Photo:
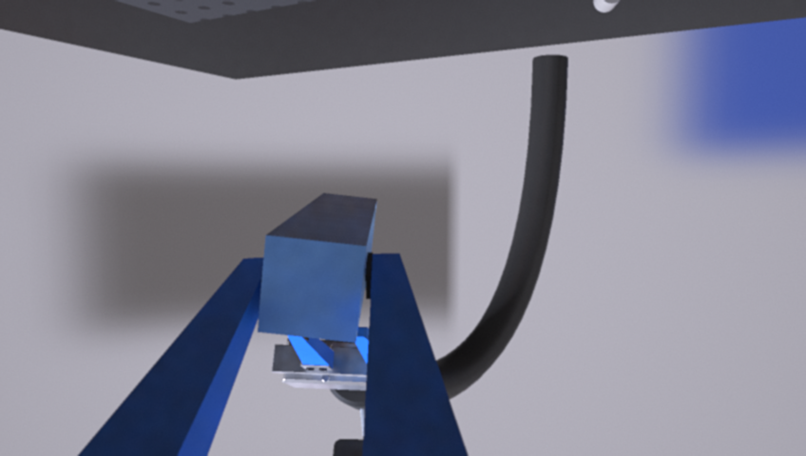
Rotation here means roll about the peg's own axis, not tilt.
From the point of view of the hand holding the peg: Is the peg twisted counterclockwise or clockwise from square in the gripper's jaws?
Clockwise

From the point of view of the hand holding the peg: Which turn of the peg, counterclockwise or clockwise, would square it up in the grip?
Counterclockwise

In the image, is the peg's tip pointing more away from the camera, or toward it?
Away

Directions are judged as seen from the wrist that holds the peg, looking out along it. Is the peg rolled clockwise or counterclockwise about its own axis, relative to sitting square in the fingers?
Clockwise
